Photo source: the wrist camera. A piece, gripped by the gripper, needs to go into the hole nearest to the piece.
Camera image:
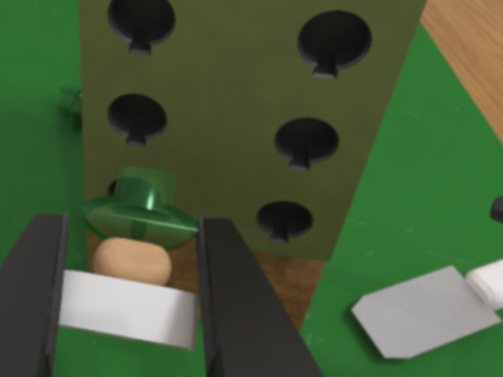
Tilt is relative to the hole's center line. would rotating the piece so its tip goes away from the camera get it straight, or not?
yes

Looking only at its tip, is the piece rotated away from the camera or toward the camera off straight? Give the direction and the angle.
Toward the camera, 27°

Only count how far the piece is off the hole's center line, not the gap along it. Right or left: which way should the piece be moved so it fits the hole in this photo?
left

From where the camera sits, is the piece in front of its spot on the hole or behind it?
behind

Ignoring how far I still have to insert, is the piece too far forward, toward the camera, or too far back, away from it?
It's too far back.

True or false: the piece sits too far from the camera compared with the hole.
True
